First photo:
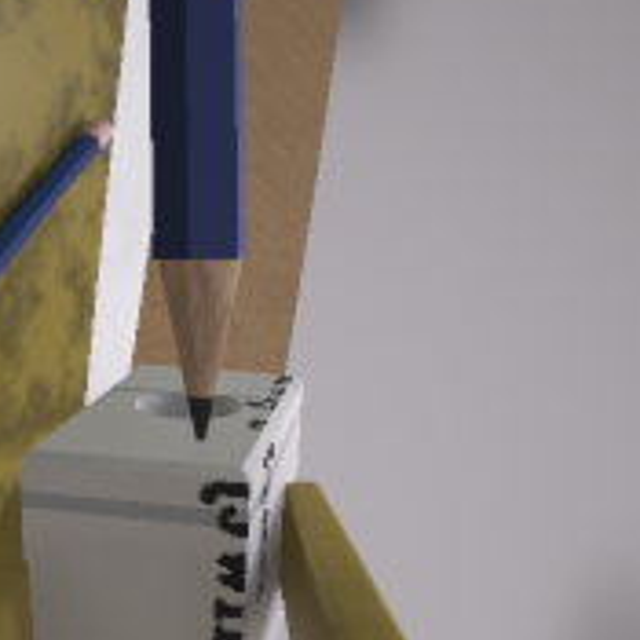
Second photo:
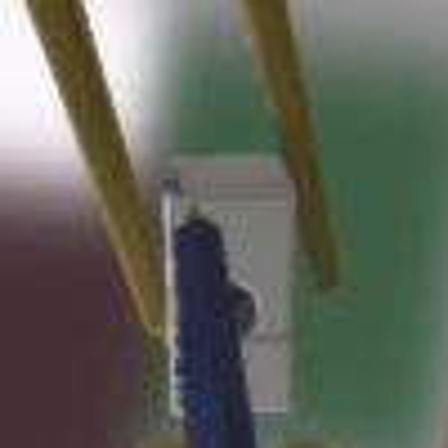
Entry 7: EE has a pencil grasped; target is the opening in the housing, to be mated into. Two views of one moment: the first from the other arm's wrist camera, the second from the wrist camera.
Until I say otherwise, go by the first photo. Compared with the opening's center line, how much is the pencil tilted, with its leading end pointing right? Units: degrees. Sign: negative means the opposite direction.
+1

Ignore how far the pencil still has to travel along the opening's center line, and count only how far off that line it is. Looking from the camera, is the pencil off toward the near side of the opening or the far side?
Near side

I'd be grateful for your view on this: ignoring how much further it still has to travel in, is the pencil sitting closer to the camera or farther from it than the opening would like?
closer

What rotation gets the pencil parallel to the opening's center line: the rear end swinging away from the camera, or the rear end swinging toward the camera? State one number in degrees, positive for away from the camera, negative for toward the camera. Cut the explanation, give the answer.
-6

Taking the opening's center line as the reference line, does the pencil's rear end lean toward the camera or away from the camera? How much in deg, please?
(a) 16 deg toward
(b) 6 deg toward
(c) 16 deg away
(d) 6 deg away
d
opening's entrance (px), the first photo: (188, 404)
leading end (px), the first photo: (200, 439)
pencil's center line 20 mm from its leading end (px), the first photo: (199, 234)
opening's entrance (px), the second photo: (228, 313)
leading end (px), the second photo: (193, 206)
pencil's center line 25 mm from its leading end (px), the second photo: (199, 257)
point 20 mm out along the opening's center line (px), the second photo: (229, 351)
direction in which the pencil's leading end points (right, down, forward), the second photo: [-0.03, -0.57, 0.82]
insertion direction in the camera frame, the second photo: [0.02, -0.49, 0.87]
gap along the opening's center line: 2.3 mm
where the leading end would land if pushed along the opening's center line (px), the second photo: (193, 203)
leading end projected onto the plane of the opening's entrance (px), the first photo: (200, 461)

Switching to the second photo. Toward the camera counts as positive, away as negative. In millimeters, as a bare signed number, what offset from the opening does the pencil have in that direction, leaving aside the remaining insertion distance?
21.3

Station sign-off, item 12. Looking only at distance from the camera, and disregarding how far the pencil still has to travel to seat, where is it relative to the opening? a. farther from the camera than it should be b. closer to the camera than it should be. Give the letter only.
b
